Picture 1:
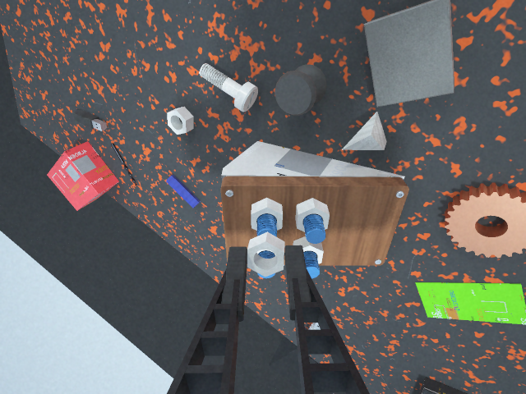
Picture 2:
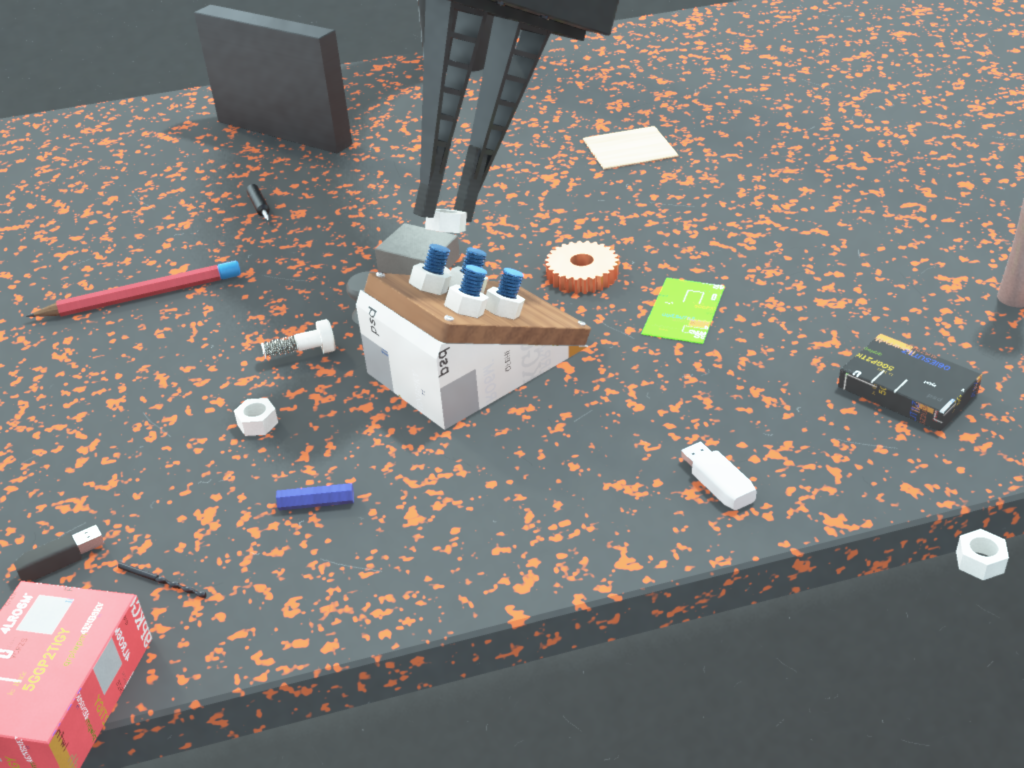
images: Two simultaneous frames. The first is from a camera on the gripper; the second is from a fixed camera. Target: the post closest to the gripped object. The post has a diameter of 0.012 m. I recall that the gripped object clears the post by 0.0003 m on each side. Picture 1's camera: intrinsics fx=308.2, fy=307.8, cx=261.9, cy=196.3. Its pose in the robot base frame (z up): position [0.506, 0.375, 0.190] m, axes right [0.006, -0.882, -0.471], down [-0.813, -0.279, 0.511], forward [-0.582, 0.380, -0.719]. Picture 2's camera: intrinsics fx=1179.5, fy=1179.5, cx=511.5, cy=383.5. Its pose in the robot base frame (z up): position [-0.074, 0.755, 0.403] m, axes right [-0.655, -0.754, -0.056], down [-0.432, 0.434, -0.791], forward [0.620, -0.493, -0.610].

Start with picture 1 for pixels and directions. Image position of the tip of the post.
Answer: (267, 236)

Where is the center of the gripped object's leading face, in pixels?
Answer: (267, 249)

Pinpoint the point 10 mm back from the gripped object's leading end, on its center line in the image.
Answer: (265, 259)

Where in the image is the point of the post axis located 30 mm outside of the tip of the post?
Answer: (267, 277)

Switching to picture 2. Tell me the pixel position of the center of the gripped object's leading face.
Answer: (445, 230)

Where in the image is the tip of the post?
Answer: (440, 247)

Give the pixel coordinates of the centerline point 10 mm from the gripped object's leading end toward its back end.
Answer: (446, 211)

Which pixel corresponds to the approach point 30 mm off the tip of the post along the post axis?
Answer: (456, 195)

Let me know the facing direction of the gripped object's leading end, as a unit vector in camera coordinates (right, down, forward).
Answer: [-0.09, 0.97, 0.24]

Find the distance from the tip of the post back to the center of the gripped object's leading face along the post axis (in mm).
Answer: 9.9

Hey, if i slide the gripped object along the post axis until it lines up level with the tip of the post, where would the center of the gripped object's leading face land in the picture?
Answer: (440, 247)

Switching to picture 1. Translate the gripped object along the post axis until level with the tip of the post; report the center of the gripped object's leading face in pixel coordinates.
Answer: (267, 236)

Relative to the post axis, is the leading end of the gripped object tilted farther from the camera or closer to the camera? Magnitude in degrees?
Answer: 12.7 degrees farther

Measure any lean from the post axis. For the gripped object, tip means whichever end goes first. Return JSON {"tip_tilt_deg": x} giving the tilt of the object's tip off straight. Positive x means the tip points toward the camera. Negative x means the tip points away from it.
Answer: {"tip_tilt_deg": -12.7}

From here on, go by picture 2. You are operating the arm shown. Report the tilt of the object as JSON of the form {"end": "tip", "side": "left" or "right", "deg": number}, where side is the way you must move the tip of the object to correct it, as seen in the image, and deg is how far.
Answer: {"end": "tip", "side": "left", "deg": 12.8}

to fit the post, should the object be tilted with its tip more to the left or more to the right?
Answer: left
